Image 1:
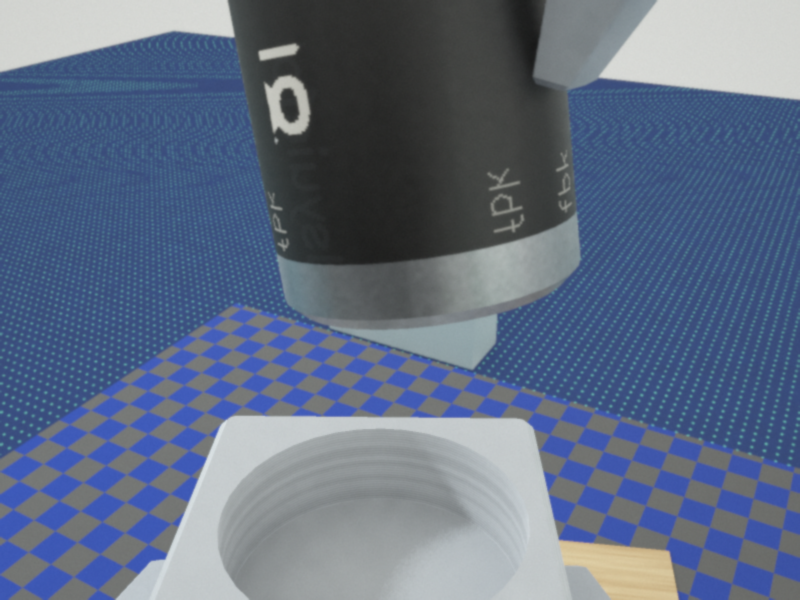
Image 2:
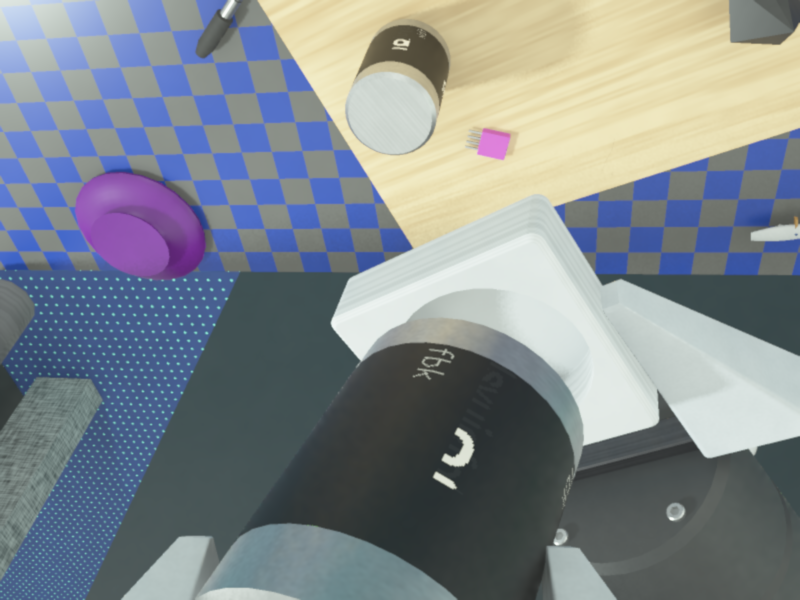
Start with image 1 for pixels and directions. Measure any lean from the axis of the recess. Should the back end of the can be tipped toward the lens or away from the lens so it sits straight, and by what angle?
Toward the lens, 8°

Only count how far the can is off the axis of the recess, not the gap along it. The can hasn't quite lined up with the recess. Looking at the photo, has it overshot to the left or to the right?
It has overshot to the right.

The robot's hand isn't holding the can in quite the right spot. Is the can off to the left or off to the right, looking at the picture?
It's off to the right.

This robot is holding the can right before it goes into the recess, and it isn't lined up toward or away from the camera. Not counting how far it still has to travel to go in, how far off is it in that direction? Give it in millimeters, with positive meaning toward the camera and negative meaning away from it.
-15.8 mm

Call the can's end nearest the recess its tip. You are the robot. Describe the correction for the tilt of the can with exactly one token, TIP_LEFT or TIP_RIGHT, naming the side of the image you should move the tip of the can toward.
TIP_LEFT

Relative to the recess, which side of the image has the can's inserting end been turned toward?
Right
